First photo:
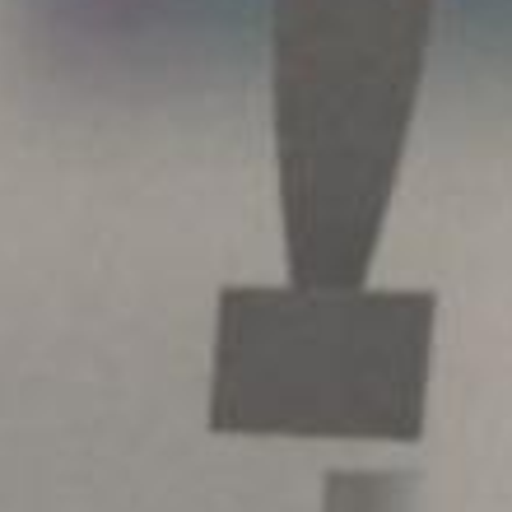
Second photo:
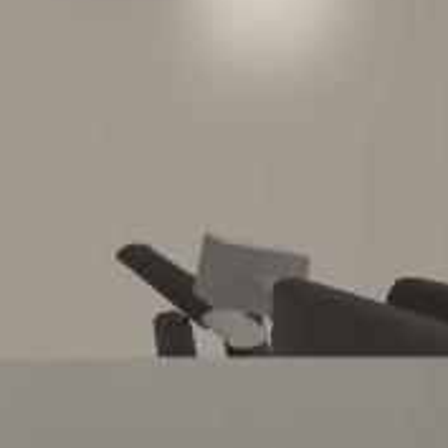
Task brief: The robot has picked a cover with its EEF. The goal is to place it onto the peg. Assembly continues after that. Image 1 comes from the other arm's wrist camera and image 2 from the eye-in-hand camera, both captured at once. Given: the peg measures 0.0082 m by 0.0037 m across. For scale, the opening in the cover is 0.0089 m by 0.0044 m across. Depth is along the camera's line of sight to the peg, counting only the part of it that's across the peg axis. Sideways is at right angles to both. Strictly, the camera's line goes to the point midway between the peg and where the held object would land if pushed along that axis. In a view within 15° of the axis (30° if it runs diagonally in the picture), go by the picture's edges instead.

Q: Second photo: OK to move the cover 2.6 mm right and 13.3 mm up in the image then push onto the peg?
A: No. That move goes the wrong way. Swing the cover's tail end 2° up in the image, pivoting on its leading end. Roll it 20° counterclockwise, as seen from its tail end. Shift the cover 2.6 mm right and 13.3 mm down in the image. Then guide it straight on.
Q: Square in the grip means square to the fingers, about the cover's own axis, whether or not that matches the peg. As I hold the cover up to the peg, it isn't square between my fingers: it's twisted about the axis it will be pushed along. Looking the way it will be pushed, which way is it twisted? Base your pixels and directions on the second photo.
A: Clockwise
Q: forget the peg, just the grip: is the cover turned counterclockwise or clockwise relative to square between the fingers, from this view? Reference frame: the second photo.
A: clockwise
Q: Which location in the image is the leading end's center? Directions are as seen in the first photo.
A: [313, 430]
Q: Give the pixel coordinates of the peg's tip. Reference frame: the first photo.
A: [379, 471]
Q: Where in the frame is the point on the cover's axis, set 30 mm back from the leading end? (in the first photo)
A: [349, 48]
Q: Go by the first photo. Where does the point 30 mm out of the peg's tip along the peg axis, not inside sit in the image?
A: [408, 58]
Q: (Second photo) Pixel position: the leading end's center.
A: [240, 269]
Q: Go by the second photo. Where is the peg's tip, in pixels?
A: [249, 337]
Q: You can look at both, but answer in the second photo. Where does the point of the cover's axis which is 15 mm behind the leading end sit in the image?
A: [266, 286]
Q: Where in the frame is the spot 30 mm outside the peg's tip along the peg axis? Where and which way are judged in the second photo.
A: [303, 377]
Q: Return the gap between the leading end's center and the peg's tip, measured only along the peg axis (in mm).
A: 2.2 mm
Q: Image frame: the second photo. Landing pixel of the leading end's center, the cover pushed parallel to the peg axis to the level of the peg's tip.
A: [236, 267]
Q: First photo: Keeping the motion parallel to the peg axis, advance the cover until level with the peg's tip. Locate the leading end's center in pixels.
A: [311, 457]
